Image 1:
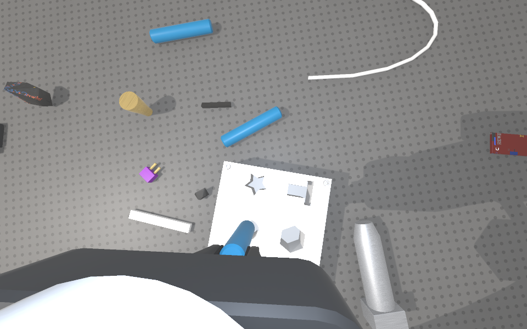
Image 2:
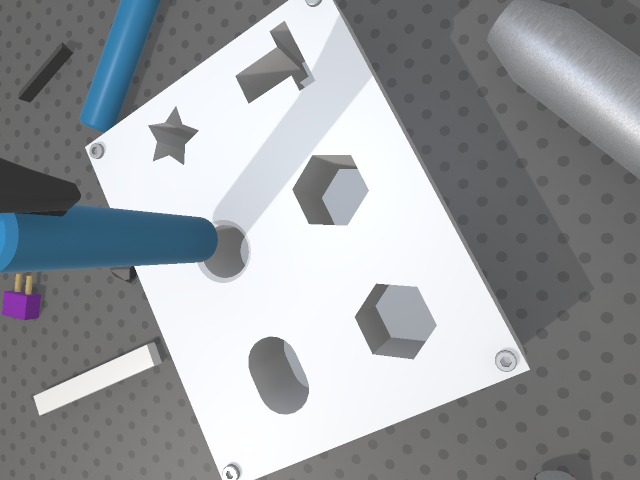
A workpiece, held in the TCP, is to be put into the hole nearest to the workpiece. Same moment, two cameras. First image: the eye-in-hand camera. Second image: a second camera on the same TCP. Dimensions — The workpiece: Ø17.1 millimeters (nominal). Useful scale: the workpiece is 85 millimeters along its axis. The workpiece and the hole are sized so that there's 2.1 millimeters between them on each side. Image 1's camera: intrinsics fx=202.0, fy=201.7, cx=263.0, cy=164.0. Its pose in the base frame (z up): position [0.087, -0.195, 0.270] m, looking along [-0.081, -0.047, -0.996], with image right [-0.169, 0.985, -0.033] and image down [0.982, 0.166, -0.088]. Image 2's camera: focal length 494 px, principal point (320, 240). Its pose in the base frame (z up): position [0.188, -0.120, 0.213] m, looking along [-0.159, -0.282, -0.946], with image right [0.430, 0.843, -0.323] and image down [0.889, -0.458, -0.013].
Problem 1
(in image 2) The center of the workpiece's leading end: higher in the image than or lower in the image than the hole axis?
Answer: higher
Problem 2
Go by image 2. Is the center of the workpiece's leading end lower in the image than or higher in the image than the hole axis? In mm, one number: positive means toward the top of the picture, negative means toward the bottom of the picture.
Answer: 4.5
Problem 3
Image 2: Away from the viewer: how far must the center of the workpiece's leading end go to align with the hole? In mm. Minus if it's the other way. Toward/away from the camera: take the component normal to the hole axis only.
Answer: -3.1
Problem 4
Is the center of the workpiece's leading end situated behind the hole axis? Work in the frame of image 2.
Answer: yes
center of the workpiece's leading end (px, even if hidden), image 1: (246, 228)
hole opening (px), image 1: (247, 230)
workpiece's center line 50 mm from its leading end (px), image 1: (239, 242)
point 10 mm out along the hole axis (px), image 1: (246, 233)
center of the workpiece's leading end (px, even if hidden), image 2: (200, 239)
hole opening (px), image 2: (222, 251)
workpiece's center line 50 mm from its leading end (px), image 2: (102, 237)
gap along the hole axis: 11.2 mm
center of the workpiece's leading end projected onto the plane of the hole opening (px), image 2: (215, 240)
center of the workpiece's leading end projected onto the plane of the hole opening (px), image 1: (248, 225)
